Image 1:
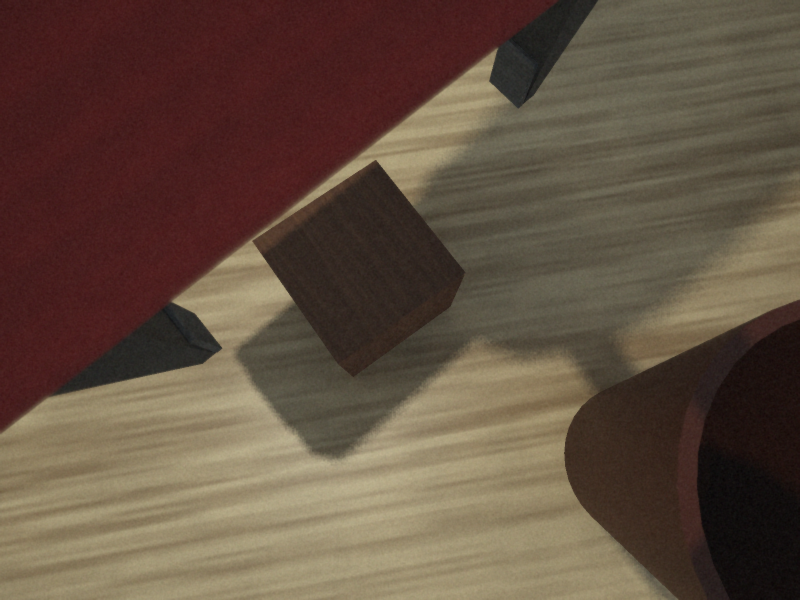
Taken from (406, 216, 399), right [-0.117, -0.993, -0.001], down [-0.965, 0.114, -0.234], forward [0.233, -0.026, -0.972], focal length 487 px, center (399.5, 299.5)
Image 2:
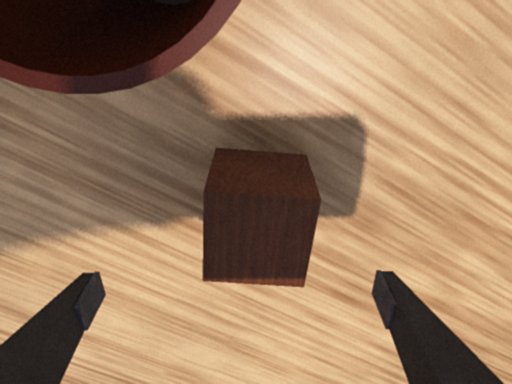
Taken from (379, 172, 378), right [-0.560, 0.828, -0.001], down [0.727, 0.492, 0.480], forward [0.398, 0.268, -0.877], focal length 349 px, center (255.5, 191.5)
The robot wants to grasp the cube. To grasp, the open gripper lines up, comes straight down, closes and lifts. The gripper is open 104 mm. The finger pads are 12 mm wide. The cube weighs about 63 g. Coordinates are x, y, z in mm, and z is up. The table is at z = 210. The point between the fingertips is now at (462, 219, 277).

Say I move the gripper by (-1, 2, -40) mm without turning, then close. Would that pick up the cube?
Yes
